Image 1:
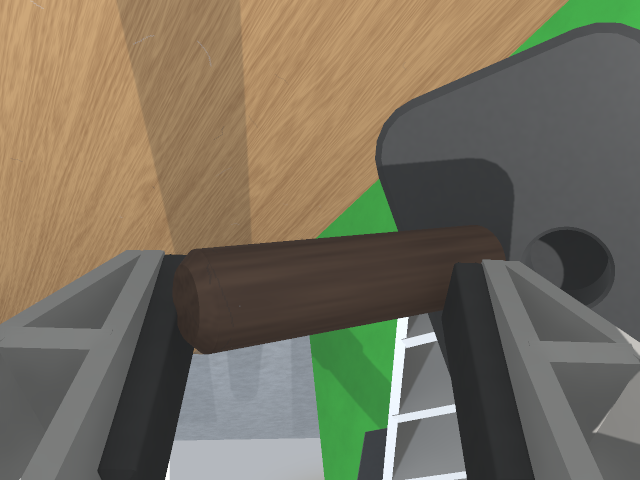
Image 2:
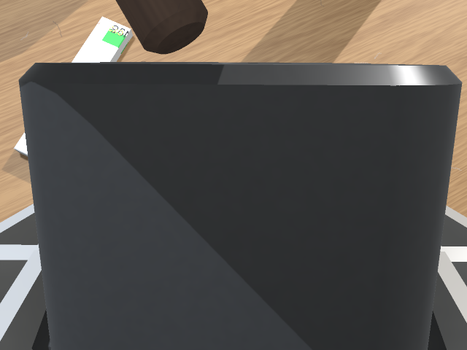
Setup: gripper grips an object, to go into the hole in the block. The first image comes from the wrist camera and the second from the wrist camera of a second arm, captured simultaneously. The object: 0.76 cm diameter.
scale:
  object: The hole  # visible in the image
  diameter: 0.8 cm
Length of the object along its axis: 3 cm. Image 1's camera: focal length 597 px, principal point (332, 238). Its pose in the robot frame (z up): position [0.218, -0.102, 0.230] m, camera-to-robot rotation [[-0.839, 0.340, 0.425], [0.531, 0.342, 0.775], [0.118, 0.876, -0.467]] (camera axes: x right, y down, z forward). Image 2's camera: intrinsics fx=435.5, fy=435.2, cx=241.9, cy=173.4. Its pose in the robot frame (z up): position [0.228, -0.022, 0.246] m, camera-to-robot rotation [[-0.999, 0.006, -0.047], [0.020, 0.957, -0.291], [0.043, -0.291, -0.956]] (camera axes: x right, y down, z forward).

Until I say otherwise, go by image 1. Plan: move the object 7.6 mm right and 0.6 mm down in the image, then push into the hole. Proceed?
No. Tilt the object's rear end 34 degrees right, pivoting on its tip. Then make that move, and slide it straight in.
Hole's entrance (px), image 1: (566, 270)
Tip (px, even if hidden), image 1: (483, 262)
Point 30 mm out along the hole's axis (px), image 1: (545, 394)
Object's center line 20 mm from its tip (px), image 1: (308, 286)
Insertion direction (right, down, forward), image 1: [0.39, -0.17, 0.91]
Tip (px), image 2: (180, 38)
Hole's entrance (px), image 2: (247, 63)
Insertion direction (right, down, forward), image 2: [-0.01, 0.97, 0.25]
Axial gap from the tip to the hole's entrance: 2.4 mm
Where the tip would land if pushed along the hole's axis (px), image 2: (181, 62)
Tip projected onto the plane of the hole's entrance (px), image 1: (486, 258)
